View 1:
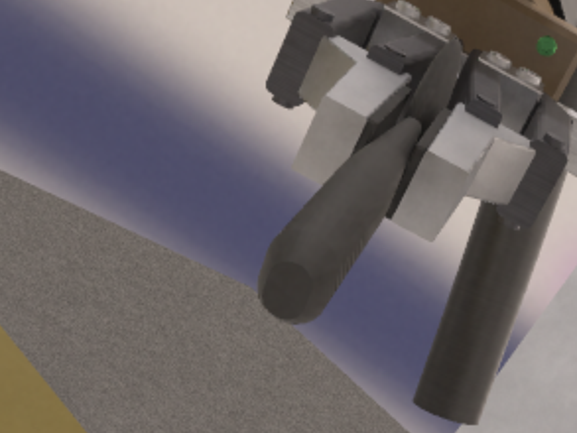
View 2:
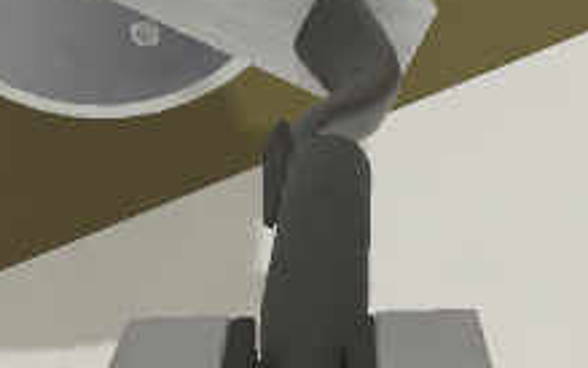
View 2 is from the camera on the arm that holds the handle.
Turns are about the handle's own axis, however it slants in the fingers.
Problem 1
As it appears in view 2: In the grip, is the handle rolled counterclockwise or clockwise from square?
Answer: clockwise

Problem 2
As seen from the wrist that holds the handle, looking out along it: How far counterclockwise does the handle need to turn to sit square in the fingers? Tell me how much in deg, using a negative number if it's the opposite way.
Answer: 5

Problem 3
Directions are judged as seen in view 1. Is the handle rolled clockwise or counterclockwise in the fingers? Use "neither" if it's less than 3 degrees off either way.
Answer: counterclockwise

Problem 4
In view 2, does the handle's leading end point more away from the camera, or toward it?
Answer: away
